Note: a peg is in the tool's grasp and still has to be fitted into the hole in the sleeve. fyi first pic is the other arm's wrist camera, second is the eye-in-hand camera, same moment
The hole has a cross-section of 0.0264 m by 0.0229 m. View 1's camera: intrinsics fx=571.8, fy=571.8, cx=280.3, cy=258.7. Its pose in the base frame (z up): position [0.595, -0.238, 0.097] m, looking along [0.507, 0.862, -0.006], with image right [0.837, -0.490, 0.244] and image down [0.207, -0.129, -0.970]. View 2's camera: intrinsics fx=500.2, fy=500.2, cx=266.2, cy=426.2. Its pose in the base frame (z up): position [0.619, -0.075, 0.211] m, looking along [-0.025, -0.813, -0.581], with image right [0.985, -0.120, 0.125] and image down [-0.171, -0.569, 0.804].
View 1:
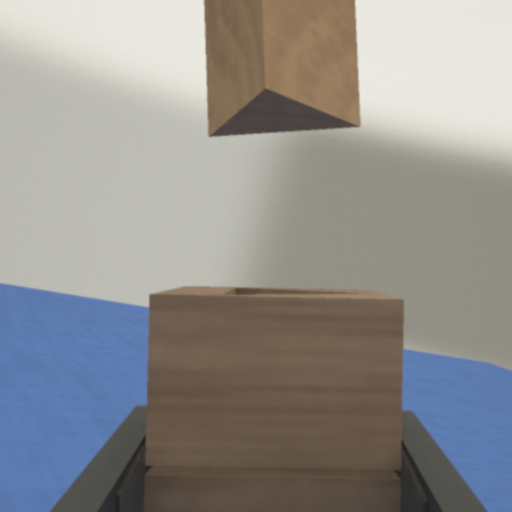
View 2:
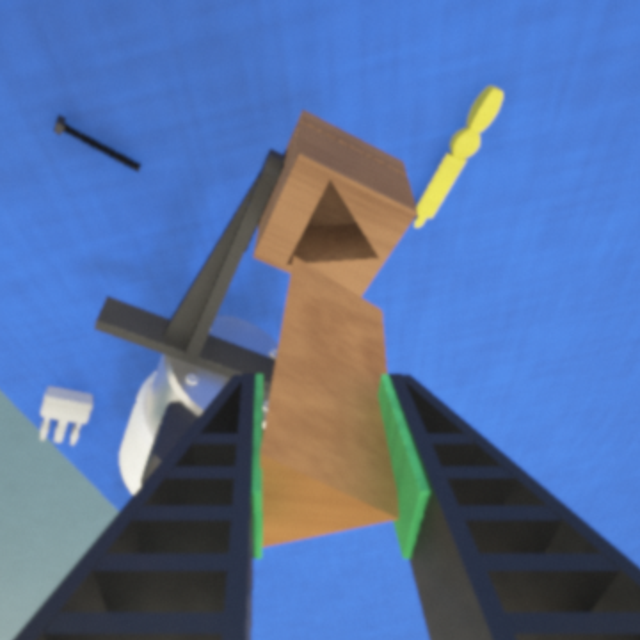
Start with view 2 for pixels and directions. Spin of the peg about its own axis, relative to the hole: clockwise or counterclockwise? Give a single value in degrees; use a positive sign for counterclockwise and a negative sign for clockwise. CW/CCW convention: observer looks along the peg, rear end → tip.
23
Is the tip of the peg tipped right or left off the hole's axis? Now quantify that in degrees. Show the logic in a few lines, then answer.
Tip at (321, 306)
50 mm back along its center line: (310, 459)
If it were straight, that would be at (321, 468)
The difference has a component of 10.8 px left
At about 5.65 px/mm, that's 10.8 / 5.65 = 1.9 mm
Its rear end leans asin(1.9 / 50) = 2° that way, so its tip points right
=> Right, 2°
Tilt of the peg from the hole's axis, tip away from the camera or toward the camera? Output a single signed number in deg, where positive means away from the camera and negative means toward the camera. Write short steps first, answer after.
If it were straight, the peg would be seen about 35° from end-on
It's seen about 32° from end-on
Its rear end leans 35 - 32 = 3° toward the camera, so its tip points away from the camera
=> 3
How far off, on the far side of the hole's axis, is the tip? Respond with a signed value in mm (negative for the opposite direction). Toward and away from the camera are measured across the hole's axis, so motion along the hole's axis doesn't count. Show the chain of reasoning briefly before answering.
View 2: tip at (321, 306), hole at (331, 236)
View 1: tip at (278, 119), hole at (276, 291)
Let g be the gap along the axis, d the offset away from view 2's camera, and s the offset to the right in view 2
s ≈ -2.7 mm
In view 2 it looks 16.0 mm out along the axis: 0.46 g + 0.89 d + 0.02 s = 16.0
In view 1 it looks 26.3 mm out along the axis: 1.0 g - 0.04 d + 0.02 s = 26.3
Solving: g = 26.5 mm, d = 4.3 mm
=> 4.3
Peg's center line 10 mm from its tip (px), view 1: (276, 55)
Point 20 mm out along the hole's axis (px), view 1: (279, 168)
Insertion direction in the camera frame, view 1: [-0.02, 1.00, -0.01]
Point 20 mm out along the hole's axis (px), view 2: (332, 275)
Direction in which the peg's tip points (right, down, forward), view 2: [0.12, -0.71, 0.70]
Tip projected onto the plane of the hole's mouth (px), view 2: (321, 251)
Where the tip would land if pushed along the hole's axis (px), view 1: (274, 293)
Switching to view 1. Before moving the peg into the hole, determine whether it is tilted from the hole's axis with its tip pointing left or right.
Right
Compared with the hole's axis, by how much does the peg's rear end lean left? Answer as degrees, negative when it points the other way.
3
